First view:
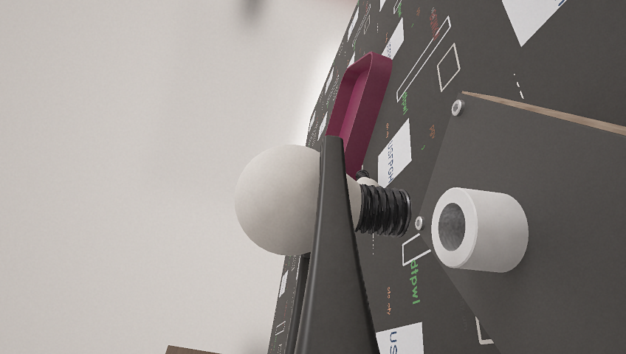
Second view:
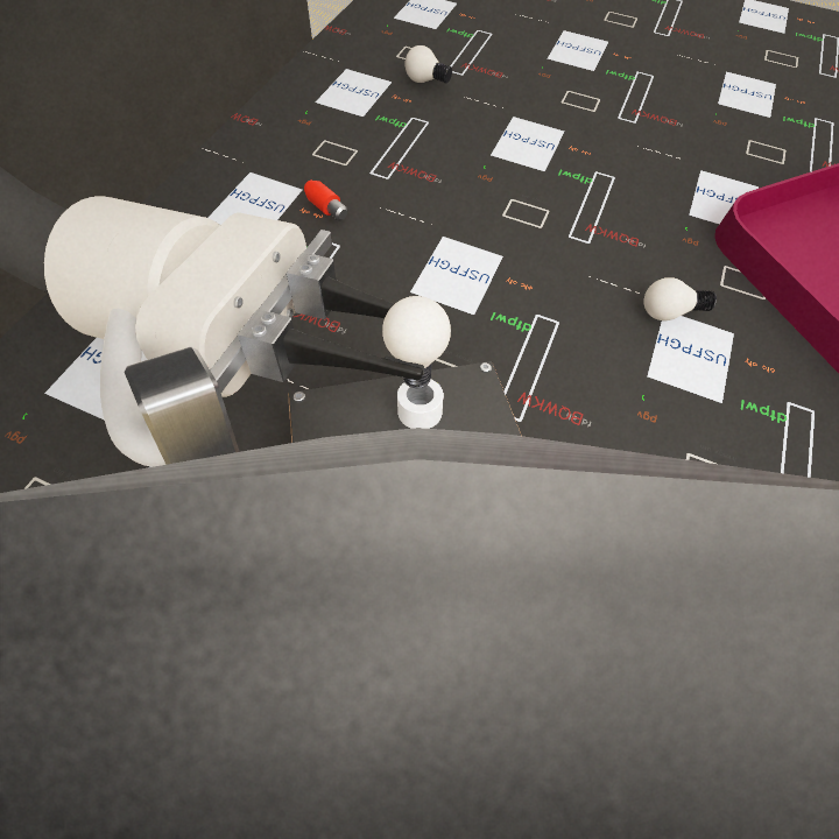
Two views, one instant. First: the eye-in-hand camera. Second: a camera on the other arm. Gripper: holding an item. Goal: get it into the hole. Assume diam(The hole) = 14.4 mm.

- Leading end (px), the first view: (401, 213)
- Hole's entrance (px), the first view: (450, 226)
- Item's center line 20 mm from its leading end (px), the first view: (332, 204)
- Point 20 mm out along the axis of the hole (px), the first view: (386, 219)
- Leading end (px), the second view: (417, 378)
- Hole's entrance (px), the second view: (420, 394)
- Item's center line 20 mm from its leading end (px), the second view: (416, 349)
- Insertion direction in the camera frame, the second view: [-0.01, 0.59, 0.80]
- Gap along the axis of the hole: 17.3 mm
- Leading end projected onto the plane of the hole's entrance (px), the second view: (417, 400)
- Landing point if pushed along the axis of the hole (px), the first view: (458, 220)

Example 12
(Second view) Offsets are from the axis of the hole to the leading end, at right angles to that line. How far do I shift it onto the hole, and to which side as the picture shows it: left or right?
1.6 mm to the right

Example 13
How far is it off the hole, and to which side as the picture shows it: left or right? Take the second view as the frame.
1.6 mm to the left

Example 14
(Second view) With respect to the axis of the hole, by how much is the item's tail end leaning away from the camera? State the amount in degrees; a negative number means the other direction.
-1

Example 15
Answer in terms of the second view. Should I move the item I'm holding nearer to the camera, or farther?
I should move it farther.

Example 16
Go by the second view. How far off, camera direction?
4.1 mm too close to the camera.

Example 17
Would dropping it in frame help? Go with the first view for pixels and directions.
Yes

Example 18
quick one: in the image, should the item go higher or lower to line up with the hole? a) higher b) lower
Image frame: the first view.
b
